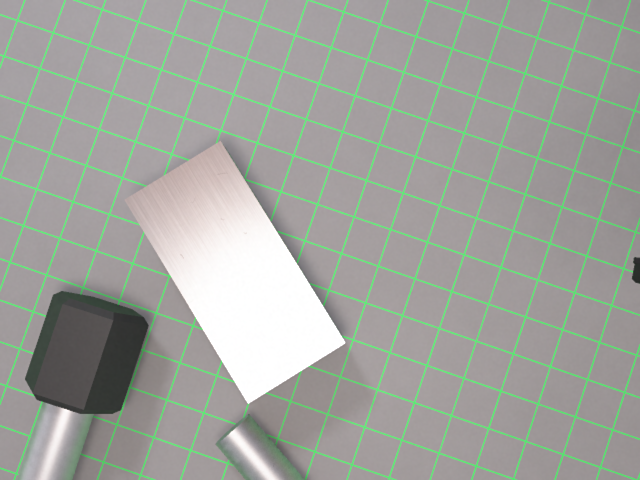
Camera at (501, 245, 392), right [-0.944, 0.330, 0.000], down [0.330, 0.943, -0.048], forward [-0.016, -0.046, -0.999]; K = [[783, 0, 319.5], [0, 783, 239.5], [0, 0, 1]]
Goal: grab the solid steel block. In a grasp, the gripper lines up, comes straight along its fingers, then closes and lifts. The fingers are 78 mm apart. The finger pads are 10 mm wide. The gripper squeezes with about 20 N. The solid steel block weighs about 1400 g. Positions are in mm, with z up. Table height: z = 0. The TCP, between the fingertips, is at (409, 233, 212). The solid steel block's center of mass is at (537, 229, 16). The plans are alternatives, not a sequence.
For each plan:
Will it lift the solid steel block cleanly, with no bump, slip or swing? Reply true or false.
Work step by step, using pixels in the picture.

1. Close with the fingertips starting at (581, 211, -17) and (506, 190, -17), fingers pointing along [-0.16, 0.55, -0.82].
Open fingertips: (153, 267) and (276, 182)
Their height above the table: -17 mm
Way in: a finger hits the table at (255, 149).
Answer: false

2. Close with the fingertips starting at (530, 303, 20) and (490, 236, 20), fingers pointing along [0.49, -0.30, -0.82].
Open fingertips: (301, 415) and (335, 253)
Their height above the table: 20 mm
Way in: clear.
The fingers overlap it by 17 mm from their tips.
They meet a corner or a slope.
That's too steep for friction to hold.
Answer: false

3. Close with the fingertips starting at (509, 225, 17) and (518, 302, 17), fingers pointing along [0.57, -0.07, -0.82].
Open fingertips: (289, 243) and (325, 403)
Their height above the table: 17 mm
Way in: a finger hits the solid steel block at (284, 243).
Answer: false

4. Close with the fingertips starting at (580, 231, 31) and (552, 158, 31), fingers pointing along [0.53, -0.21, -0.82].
Open fingertips: (146, 306) and (154, 138)
Their height above the table: 31 mm
Way in: clear.
The fingers overlap it by 5 mm from their tips.
They meet a corner or a slope.
That's too steep for friction to hold.
Answer: false

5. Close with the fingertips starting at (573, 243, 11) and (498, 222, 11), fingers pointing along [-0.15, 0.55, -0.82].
Open fingertips: (177, 323) and (309, 231)
Their height above the table: 11 mm
Way in: clear.
The fingers overlap it by 29 mm from their tips.
Width at the pads: 52 mm
Once gripped, the pads press on it head-on.
Weight: about 1400 g
Center of mass: (237, 271)
The pads can hold that.
Answer: true
